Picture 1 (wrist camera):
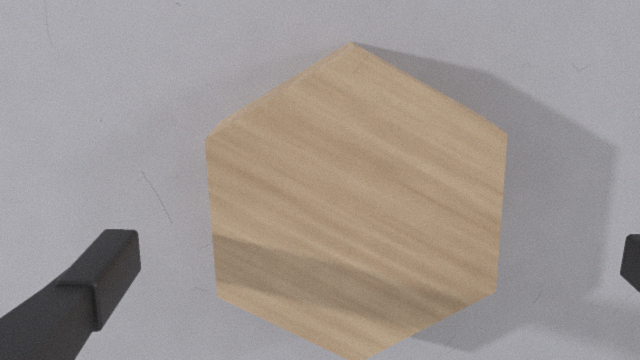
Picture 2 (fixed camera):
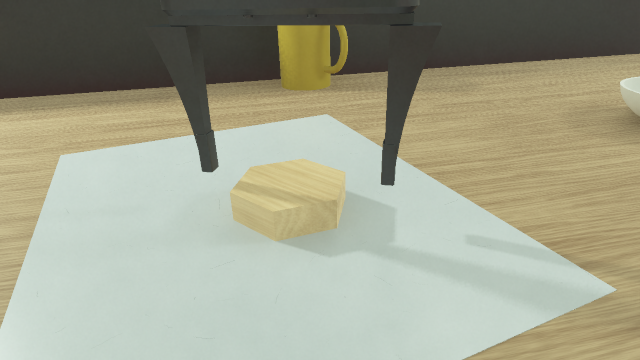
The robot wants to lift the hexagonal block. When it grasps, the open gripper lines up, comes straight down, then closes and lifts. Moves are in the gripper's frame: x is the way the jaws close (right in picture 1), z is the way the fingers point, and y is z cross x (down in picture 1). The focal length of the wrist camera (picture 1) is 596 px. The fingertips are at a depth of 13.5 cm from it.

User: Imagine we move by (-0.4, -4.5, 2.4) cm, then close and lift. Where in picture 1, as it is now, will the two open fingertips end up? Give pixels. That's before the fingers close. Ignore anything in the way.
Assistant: (136, 38) and (584, 43)

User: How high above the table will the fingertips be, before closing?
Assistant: 0.4 cm

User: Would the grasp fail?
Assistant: Yes
